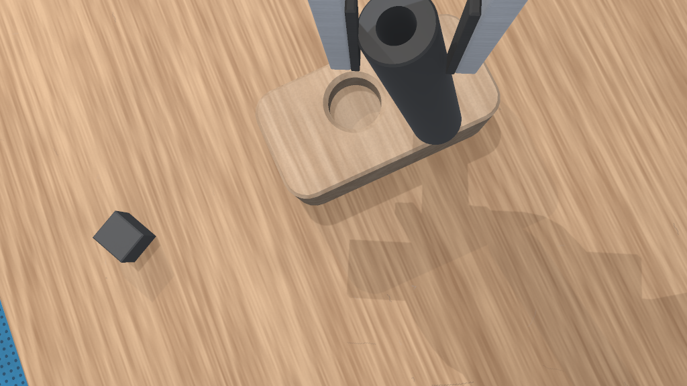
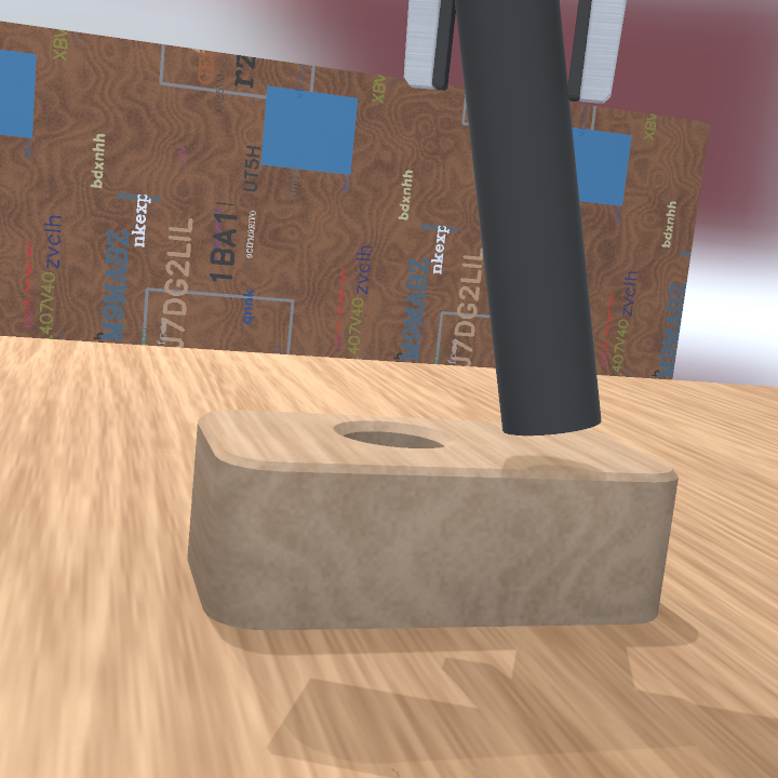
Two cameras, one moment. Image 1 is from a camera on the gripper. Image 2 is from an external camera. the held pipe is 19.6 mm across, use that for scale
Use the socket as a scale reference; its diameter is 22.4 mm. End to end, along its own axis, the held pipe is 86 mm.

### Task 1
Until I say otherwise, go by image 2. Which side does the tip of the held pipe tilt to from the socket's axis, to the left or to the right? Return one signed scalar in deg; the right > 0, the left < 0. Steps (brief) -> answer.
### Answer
Tip at x=551, y=425
50 mm back along its center line: x=524, y=172
If it were straight, that would be at x=584, y=170
The difference has a component of 59.1 px to the left
At about 5.23 px/mm, that's 59.1 / 5.23 = 11.3 mm
Its tail end leans asin(11.3 / 50) = 13° that way, so its tip points to the right
=> 13
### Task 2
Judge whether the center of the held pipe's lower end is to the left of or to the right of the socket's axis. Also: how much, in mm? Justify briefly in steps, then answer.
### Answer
Tip at x=551, y=425, socket at x=394, y=433
Gap along the axis ≈ 7.9 mm
Pushed straight in, it lands at x=546, y=464
Its miss has a component of 154.2 px to the right
Scale that way ≈ 4.85 px/mm
Offset = 154.2 / 4.85 = 31.8 mm
=> 31.8 mm right
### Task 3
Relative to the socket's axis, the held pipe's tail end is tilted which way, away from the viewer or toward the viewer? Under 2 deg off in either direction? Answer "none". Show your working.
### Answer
If it were straight, the held pipe would be seen about 80° from end-on
It's seen about 80° from end-on
Its tail end leans 80 - 80 = 0°
=> none
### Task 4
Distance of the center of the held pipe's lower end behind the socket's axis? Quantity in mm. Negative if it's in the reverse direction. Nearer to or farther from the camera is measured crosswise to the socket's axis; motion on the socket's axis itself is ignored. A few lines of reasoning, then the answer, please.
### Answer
Image 2: tip at x=551, y=425, socket at x=394, y=433
Image 1: tip at x=436, y=120, socket at x=354, y=101
Let g be the gap along the axis, d the offset away from image 2's camera, and s the offset to the right in image 2
s ≈ 31.8 mm
In image 2 it looks 4.9 mm out along the axis: 0.98 g + 0.2 d - 0.01 s = 4.9
In image 1 it looks -11.0 mm out along the axis: 0.29 g + 0.95 d - 0.07 s = -11.0
Solving: g = 7.7 mm, d = -11.6 mm
=> -11.6
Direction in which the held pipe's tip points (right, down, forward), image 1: [0.28, 0.12, 0.95]
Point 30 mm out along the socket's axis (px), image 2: x=409, y=293
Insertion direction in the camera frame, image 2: [-0.10, 0.98, 0.16]
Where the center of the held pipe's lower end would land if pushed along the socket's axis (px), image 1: x=433, y=125
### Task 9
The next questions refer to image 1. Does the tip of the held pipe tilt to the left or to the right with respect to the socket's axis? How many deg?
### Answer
13 deg right
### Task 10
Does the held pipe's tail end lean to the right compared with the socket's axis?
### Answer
No
